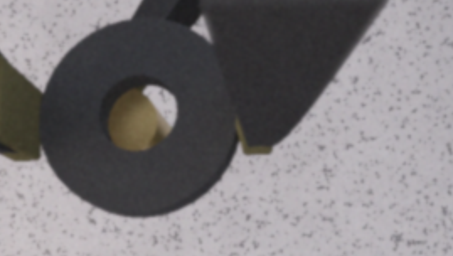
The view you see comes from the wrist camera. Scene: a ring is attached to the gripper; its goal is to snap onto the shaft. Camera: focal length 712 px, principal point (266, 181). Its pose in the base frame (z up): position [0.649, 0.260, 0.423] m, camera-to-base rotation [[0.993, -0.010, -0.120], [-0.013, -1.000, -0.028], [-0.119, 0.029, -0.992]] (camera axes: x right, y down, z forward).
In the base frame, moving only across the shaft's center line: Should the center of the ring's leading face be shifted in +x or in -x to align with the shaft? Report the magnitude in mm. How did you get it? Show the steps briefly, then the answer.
Move right ≈ -7.6 mm, along [0.99, -0.01, -0.10]
Move down in the image ≈ -1.7 mm, along [0.00, -0.99, 0.15]
x: -7.6 × 0.99 + -1.7 × 0.0 = -7.5 mm
So: 7.5 mm -x
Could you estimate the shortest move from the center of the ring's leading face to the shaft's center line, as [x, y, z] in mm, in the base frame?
[-7.5, 1.8, 0.5]
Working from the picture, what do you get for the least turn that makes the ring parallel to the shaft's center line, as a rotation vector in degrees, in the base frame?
[6, 4, -1]
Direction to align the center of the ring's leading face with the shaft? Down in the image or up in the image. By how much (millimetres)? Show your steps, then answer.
Leading end at (145, 121), shaft at (122, 121)
Gap along the axis ≈ 7.2 mm
Pushed straight on, it lands at (150, 127)
Its miss has a component of 6.2 px down in the image
Scale that way ≈ 3.65 px/mm
Offset = 6.2 / 3.65 = 1.7 mm
So: 1.7 mm up
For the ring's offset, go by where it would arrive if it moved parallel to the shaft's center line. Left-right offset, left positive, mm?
-7.6 mm
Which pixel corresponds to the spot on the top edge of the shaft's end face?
(123, 87)
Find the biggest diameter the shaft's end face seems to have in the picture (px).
70
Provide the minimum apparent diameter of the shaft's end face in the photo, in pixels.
67
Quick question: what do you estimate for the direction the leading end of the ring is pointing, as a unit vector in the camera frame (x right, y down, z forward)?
[0.09, 0.22, 0.97]
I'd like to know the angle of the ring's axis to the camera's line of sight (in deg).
23
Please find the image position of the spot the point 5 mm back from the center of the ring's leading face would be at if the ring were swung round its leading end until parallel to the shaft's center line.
(141, 117)
